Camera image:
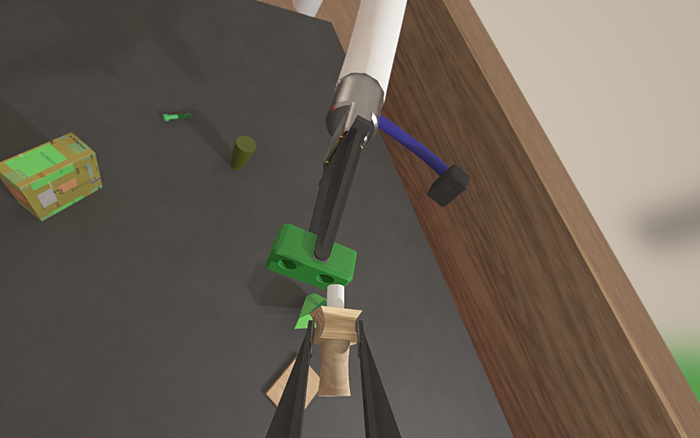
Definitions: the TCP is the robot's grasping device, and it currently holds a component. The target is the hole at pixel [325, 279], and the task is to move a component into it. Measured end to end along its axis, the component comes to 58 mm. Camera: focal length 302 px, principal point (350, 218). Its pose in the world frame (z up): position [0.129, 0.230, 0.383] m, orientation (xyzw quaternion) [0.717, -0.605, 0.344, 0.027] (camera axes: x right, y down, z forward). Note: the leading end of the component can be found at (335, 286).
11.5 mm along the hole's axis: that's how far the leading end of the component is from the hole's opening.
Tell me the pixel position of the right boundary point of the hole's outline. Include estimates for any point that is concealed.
(333, 281)
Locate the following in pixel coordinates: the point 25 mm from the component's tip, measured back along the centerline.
(335, 329)
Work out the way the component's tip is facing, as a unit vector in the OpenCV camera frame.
[-0.01, -0.86, 0.52]
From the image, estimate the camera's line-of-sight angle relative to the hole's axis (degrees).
63
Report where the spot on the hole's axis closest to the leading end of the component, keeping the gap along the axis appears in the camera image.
(321, 294)
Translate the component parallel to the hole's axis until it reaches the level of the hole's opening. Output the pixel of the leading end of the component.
(339, 270)
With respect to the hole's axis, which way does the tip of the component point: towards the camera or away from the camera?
Towards
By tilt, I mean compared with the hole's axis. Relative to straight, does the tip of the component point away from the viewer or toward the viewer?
toward
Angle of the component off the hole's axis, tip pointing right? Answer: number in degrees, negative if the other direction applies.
-11
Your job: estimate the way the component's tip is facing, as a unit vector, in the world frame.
[1.00, 0.00, -0.07]
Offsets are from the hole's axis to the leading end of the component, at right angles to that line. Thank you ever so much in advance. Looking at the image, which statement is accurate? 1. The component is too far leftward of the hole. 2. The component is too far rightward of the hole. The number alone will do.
2
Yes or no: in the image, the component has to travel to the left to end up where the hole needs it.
Yes
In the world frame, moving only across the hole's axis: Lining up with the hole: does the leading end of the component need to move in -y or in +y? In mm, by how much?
0.8 mm +y
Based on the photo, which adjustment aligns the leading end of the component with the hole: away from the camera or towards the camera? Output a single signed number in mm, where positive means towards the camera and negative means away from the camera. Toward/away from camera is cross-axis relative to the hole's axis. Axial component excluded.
-15.7
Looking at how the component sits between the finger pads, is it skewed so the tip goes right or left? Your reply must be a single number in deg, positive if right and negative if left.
0
